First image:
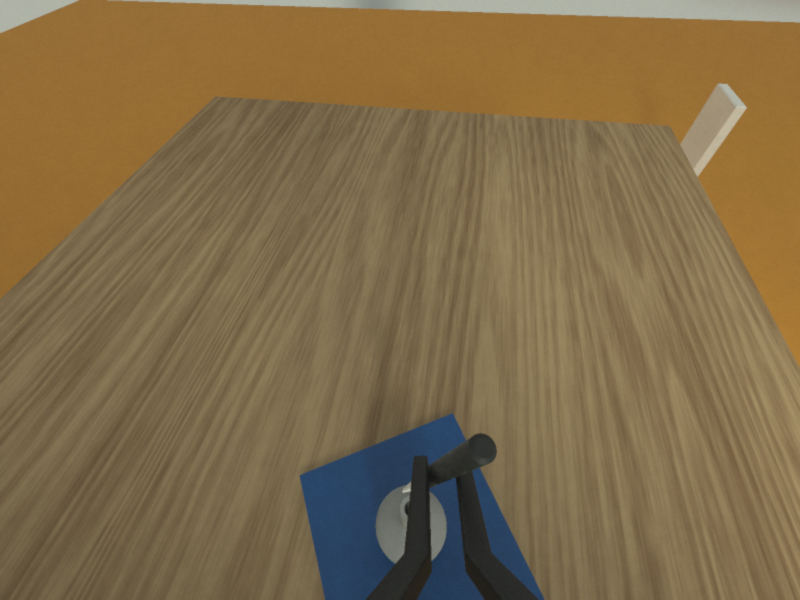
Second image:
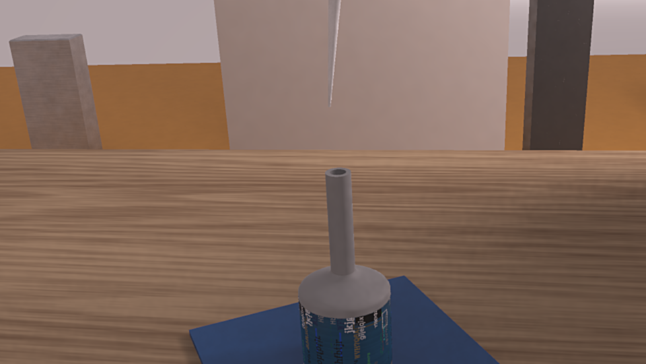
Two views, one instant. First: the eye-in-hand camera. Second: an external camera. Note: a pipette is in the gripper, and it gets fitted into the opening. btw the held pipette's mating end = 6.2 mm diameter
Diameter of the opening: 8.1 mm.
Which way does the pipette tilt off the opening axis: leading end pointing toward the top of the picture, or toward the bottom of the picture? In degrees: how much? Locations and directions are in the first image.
6 degrees up
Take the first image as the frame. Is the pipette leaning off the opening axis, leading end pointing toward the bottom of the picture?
no
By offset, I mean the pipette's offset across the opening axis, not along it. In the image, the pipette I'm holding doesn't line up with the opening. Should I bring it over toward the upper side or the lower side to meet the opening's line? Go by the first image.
lower
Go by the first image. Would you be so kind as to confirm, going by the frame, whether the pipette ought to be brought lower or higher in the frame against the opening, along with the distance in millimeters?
Lower, 2.6 mm
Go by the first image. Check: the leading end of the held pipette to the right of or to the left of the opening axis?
left
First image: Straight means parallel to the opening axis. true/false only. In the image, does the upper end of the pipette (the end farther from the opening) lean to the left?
false
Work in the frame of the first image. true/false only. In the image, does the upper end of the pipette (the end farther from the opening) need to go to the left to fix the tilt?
true
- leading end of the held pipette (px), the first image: (403, 490)
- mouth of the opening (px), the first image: (411, 508)
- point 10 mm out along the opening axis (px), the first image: (411, 505)
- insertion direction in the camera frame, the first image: [0.02, 0.61, 0.79]
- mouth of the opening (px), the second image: (338, 172)
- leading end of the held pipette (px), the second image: (329, 107)
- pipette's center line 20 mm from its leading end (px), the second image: (331, 63)
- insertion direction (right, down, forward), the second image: [0.06, 0.93, 0.37]
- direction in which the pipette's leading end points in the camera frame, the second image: [-0.05, 0.98, 0.22]
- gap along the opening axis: 34.4 mm
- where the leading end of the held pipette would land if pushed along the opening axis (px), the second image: (332, 175)
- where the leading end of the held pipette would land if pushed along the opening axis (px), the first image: (404, 503)
